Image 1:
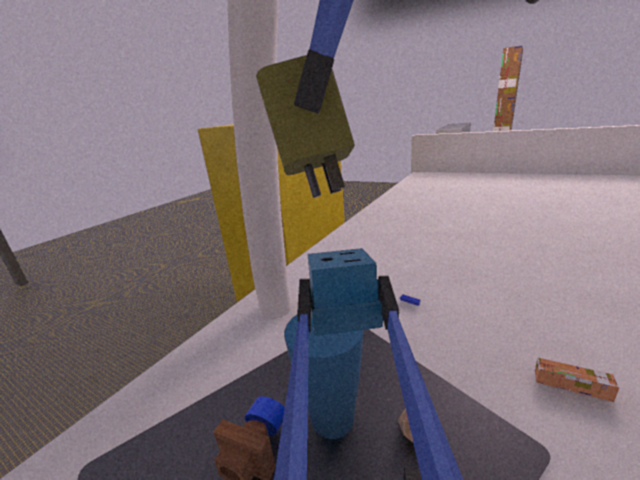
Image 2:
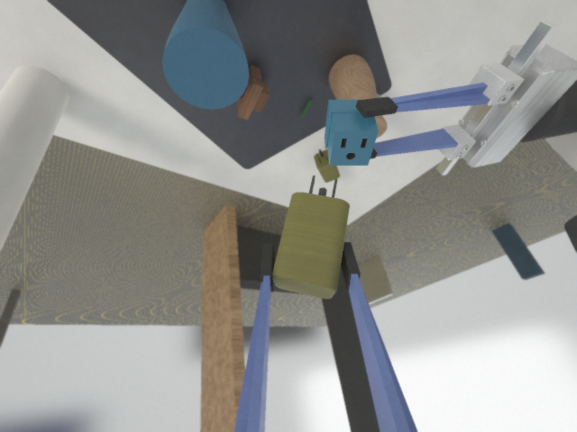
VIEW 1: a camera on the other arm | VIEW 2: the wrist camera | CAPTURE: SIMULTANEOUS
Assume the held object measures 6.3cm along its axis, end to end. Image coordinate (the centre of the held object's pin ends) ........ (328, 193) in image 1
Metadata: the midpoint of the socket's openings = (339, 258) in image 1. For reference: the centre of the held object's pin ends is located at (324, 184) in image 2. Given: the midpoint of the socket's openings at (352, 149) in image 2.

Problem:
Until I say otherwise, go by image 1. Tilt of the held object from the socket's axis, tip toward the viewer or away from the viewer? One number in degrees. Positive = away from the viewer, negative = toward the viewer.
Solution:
-11

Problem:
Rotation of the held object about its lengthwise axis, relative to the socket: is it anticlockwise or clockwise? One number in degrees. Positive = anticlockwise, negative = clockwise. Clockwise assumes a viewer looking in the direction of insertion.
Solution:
0

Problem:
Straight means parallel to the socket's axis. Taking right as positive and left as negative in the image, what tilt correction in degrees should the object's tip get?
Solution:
-13°

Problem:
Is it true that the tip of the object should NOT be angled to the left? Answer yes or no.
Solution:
no

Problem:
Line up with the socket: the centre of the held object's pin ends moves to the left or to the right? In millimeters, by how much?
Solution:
right, 3.3 mm

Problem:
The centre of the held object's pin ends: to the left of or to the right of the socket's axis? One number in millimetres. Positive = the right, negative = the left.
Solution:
-3.3

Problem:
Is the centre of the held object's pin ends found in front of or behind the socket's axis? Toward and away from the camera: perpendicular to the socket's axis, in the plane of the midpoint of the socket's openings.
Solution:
behind

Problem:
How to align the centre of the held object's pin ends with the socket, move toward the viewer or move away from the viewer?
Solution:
toward
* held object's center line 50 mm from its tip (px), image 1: (299, 99)
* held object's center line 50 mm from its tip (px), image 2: (307, 265)
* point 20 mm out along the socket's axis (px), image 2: (356, 172)
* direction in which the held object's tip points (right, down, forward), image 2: [0.22, -0.90, 0.37]
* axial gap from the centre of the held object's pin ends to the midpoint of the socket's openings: 29.1 mm
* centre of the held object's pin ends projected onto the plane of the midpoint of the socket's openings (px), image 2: (321, 150)
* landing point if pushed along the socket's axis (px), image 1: (331, 247)
